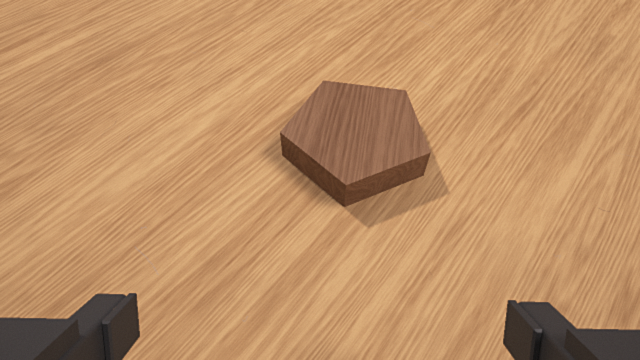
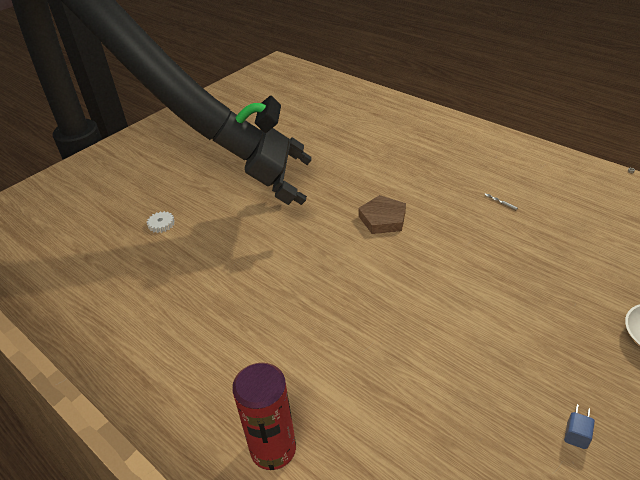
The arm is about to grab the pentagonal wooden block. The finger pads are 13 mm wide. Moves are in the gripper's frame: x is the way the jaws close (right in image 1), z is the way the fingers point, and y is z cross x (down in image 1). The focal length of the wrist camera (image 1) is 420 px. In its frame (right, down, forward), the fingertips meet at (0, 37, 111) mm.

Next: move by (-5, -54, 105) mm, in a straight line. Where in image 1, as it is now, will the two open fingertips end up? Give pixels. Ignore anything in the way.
(214, 100) and (414, 103)

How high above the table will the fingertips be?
42 mm

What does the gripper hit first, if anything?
Nothing

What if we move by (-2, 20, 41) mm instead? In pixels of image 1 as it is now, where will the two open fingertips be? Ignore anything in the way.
(185, 305) and (447, 310)

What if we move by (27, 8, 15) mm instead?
(251, 314) and (570, 320)
